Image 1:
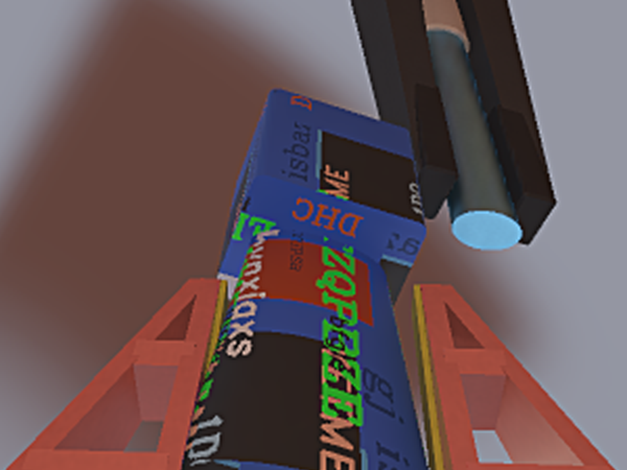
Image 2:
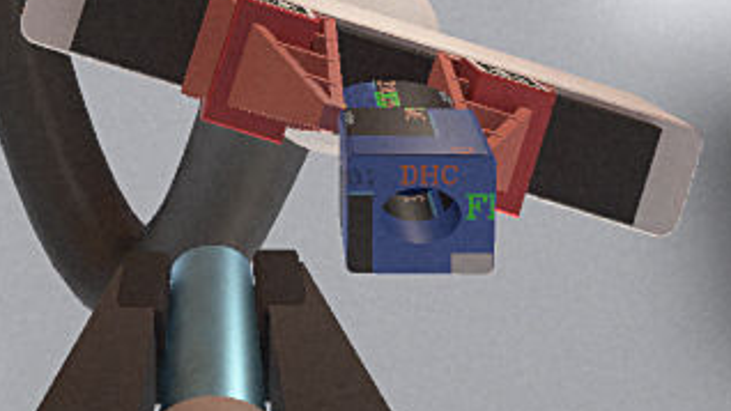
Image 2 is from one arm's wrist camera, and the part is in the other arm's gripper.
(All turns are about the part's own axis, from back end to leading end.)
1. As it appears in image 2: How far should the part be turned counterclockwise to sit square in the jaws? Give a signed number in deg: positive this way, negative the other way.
-17.8
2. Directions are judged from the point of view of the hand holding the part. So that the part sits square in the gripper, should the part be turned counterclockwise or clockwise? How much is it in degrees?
17.8 deg counterclockwise
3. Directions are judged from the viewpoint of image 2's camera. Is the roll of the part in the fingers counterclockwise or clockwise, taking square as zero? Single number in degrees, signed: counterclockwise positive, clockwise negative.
+17.8
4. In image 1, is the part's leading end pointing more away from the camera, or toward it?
away
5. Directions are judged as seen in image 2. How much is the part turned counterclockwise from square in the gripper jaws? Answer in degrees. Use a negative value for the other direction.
+17.8
